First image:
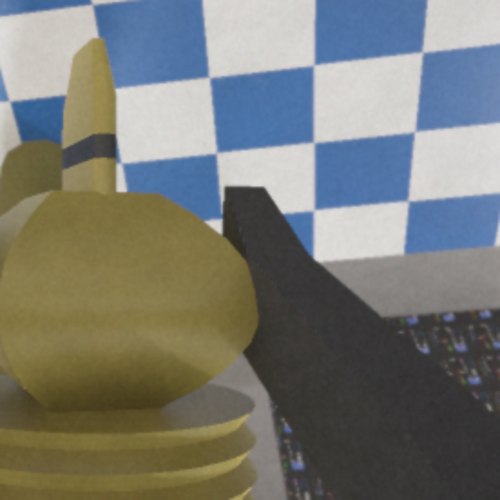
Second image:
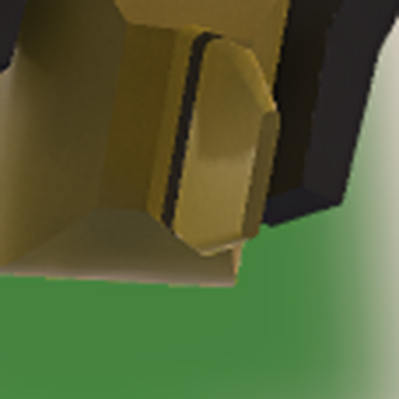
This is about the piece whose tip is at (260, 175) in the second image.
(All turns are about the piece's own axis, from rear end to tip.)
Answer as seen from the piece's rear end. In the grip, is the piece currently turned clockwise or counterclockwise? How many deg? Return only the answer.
clockwise, 15°
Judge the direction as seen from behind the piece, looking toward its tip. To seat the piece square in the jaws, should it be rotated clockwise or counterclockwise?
counterclockwise
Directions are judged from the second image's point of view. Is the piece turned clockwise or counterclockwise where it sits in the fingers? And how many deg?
counterclockwise, 15°
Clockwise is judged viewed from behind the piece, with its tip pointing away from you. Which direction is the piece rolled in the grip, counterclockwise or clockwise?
clockwise
